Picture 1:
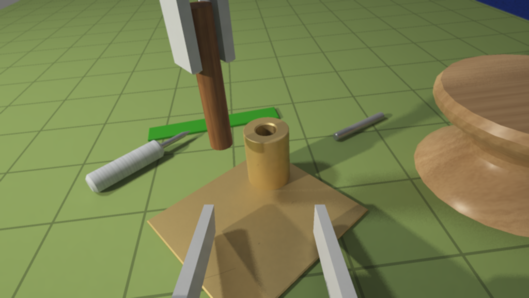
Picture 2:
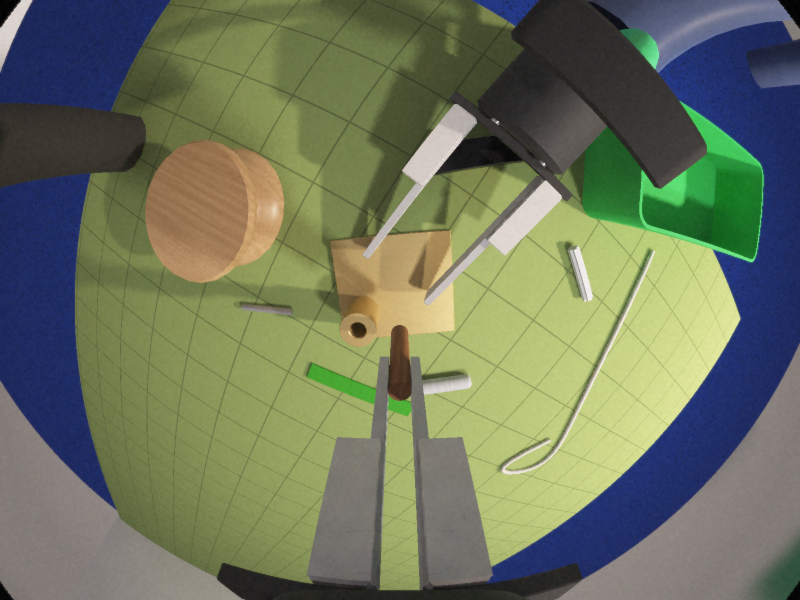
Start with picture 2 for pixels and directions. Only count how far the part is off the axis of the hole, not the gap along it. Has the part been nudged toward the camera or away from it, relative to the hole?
Toward it
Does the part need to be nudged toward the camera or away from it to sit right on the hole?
Away from it
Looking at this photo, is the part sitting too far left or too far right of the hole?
It's sitting too far right.
